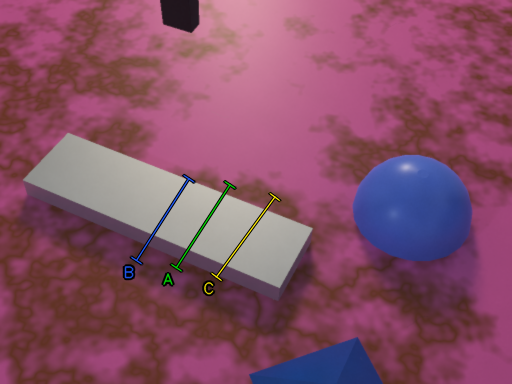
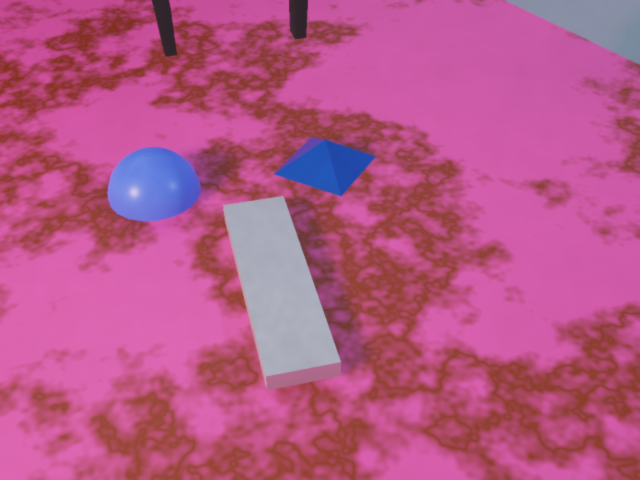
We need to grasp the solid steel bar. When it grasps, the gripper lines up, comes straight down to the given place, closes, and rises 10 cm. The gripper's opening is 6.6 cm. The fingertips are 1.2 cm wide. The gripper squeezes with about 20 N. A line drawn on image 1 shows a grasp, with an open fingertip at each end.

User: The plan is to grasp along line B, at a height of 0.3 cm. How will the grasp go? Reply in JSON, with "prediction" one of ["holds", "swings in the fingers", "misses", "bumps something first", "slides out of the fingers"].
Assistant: {"prediction": "holds"}
